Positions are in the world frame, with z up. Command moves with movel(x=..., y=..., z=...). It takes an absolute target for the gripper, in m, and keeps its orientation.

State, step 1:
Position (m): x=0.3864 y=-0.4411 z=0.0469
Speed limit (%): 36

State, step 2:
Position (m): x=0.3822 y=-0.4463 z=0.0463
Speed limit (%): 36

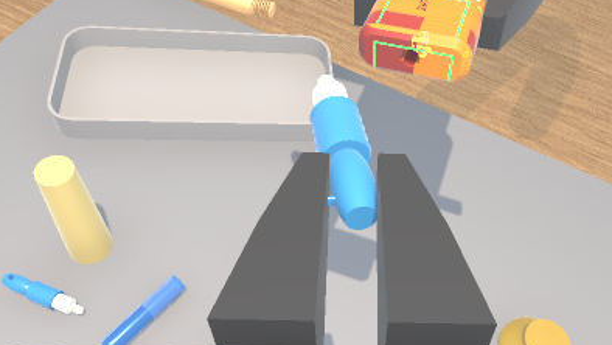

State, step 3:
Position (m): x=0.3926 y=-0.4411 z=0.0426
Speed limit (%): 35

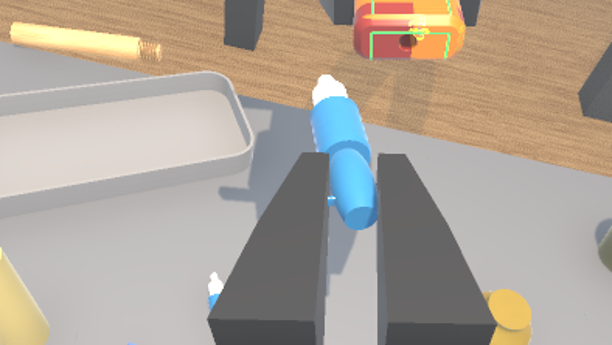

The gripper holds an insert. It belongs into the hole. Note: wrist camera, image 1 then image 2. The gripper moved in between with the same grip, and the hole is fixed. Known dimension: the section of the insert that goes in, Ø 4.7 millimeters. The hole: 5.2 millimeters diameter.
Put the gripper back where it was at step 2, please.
movel(x=0.3822, y=-0.4463, z=0.0463)
